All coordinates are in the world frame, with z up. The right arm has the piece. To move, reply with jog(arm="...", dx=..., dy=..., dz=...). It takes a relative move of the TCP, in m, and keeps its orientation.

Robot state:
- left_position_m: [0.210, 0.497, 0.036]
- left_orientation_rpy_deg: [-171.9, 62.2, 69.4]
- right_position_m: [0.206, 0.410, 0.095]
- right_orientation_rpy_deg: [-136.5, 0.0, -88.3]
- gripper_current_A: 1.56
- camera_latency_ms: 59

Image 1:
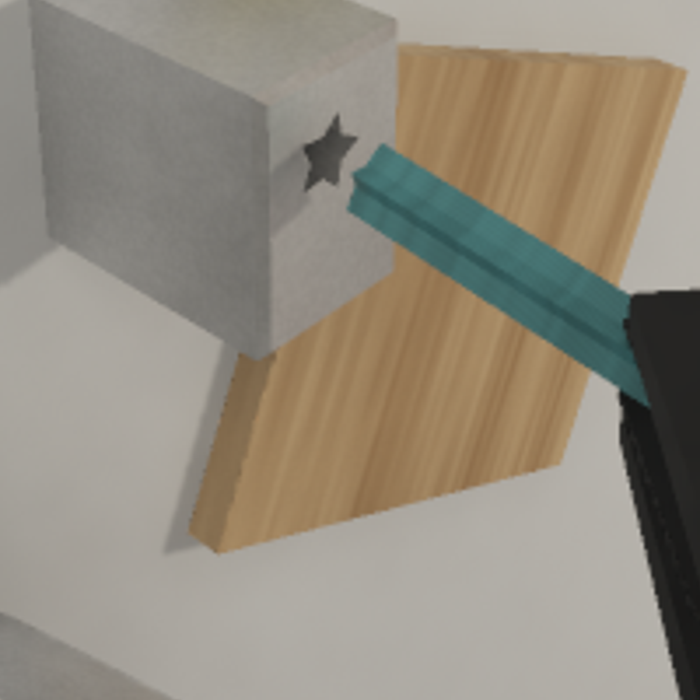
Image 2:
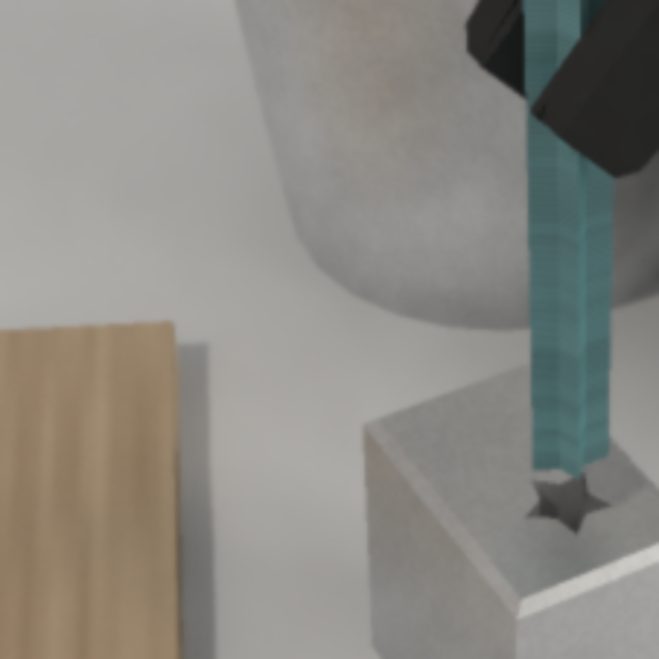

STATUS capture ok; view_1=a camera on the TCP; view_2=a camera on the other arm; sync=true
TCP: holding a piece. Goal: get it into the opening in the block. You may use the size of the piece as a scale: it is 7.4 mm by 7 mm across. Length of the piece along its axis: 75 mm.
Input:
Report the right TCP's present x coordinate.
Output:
0.206
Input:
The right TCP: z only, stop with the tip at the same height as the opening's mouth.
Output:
jog(arm="right", dx=0.000, dy=0.000, dz=-0.005)
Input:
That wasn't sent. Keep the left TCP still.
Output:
jog(arm="left", dx=0.000, dy=0.000, dz=0.000)
